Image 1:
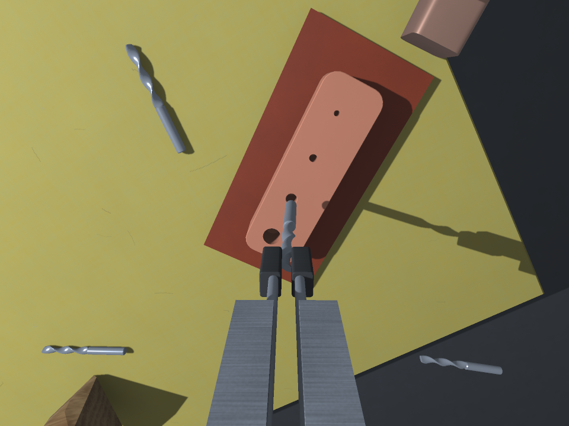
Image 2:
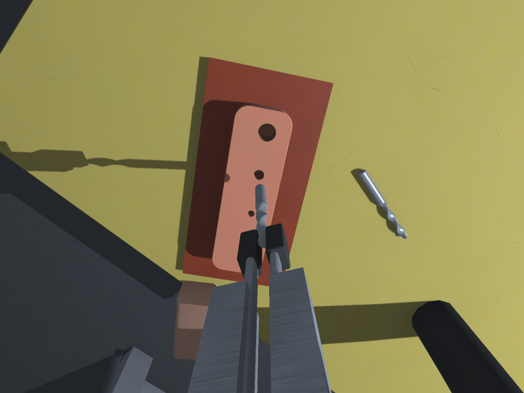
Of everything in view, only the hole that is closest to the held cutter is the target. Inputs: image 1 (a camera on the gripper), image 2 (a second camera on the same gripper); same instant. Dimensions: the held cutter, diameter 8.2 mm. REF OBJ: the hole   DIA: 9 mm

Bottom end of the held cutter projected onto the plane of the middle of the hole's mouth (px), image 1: (291, 194)
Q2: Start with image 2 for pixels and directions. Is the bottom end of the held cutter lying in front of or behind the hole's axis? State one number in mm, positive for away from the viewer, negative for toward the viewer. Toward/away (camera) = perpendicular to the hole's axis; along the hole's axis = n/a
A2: 3.7
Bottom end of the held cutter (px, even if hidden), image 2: (260, 188)
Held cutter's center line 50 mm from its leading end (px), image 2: (261, 213)
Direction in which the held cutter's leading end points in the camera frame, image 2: [-0.04, -0.35, 0.94]
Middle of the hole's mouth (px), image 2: (258, 175)
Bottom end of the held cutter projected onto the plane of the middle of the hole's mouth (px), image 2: (260, 179)
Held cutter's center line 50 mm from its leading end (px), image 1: (288, 232)
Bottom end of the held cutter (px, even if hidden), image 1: (291, 204)
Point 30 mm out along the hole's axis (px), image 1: (291, 212)
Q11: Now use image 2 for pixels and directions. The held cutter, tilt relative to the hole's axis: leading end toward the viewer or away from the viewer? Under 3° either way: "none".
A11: none
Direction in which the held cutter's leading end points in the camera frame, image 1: [0.04, -0.35, 0.94]
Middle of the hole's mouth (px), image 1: (291, 199)
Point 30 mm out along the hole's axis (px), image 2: (258, 186)
